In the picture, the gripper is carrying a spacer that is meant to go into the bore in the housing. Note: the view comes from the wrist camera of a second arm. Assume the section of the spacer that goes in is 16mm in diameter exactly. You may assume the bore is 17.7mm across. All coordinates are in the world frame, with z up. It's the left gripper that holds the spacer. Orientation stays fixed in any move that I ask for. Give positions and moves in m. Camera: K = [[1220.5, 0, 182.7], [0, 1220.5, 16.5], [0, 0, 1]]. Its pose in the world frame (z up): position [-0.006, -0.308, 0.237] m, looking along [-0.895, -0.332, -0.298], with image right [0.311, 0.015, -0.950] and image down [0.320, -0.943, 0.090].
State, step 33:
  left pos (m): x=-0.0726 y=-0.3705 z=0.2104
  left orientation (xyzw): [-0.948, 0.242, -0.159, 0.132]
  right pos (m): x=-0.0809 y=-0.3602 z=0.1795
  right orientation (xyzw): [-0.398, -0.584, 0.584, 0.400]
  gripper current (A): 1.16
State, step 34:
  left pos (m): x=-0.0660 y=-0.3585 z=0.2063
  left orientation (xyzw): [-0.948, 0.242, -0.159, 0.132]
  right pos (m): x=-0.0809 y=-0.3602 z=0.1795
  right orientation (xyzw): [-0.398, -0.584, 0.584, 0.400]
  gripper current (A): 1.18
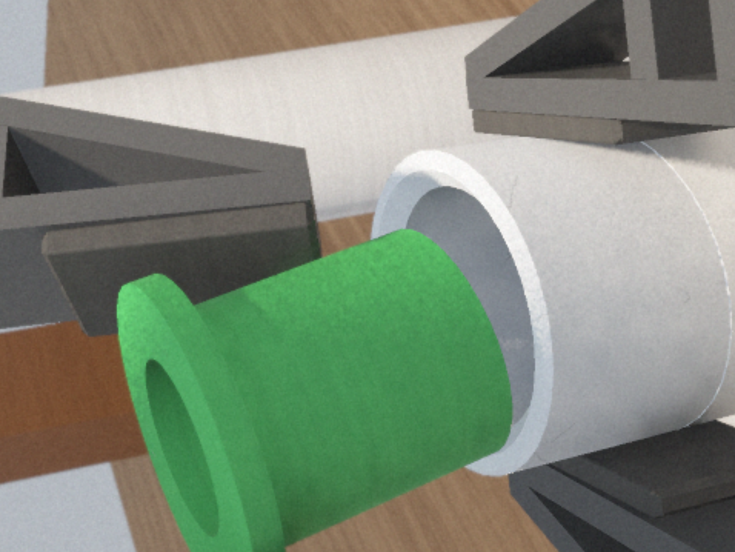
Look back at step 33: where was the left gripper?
x=-0.0726 y=-0.3705 z=0.2104
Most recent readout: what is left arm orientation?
[-0.948, 0.242, -0.159, 0.132]
